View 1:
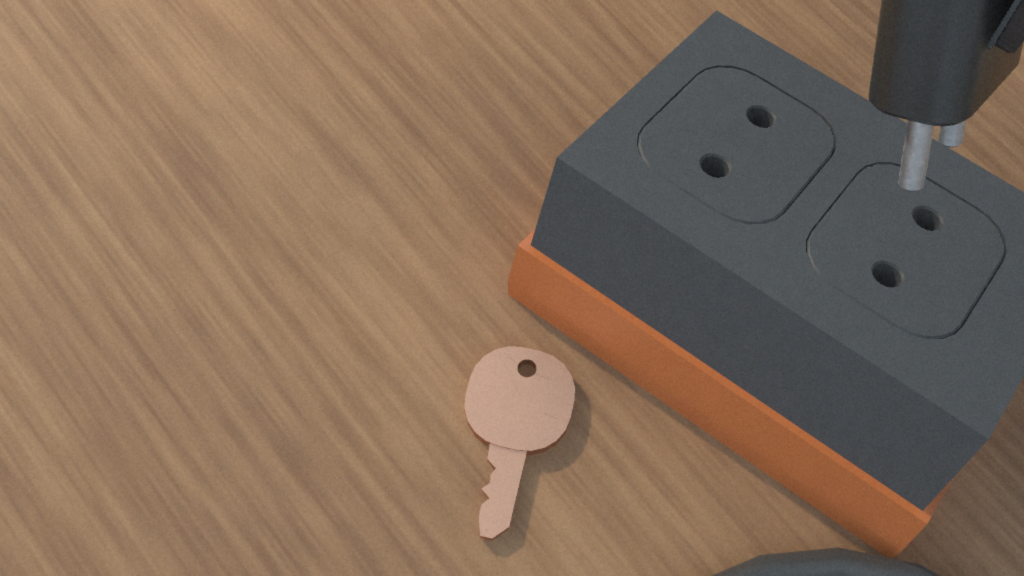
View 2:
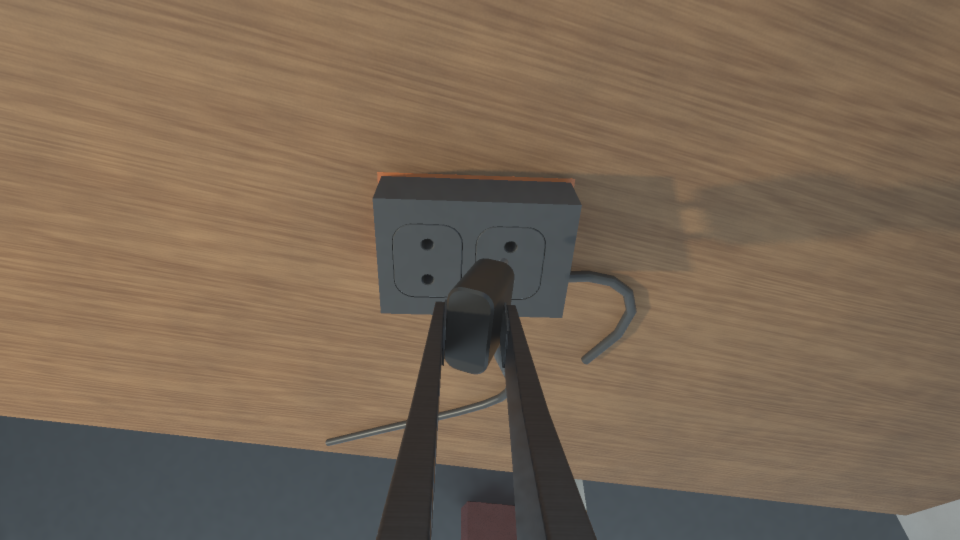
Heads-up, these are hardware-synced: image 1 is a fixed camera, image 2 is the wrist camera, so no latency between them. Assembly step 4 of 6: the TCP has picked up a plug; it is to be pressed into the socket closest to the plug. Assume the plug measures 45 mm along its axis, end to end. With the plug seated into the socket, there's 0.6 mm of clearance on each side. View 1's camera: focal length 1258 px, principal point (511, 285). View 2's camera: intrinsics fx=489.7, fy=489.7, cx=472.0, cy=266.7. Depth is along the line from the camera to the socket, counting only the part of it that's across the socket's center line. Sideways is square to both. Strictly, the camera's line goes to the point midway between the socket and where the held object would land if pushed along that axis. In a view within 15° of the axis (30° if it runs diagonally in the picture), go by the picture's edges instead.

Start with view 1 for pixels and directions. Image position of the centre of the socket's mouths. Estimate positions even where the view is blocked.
(908, 245)
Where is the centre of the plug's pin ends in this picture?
(930, 164)
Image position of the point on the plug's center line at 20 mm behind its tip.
(948, 61)
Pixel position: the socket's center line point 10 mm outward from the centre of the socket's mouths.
(931, 210)
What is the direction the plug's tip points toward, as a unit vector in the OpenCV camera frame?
[0.04, 0.83, 0.56]
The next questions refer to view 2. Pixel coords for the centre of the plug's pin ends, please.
(501, 282)
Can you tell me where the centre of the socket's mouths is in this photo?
(509, 264)
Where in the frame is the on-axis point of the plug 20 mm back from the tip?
(488, 302)
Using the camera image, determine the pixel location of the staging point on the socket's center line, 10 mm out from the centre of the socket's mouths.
(510, 276)
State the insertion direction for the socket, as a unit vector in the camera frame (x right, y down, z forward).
[-0.01, -0.53, 0.85]
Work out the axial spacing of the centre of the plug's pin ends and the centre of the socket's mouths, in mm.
17.5
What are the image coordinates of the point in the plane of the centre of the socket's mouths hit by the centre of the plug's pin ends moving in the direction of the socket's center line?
(499, 261)
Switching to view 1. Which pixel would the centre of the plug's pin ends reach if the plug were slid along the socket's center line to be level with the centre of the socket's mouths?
(890, 227)
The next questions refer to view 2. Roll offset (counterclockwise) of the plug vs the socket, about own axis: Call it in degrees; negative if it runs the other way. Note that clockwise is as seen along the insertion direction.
-1
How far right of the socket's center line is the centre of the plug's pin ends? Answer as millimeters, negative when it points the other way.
-4.2
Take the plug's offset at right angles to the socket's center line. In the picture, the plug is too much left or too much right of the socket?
Too much left
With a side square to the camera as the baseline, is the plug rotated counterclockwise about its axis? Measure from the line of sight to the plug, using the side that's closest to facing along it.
Yes
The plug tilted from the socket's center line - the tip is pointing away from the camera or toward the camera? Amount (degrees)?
11 degrees away
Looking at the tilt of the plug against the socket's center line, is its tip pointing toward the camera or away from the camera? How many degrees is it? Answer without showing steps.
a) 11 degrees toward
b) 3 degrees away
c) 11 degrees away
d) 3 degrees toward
c
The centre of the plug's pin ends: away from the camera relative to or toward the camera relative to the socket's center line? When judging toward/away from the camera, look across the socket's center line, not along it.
Toward
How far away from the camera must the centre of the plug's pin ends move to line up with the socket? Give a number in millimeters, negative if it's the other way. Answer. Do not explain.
2.6
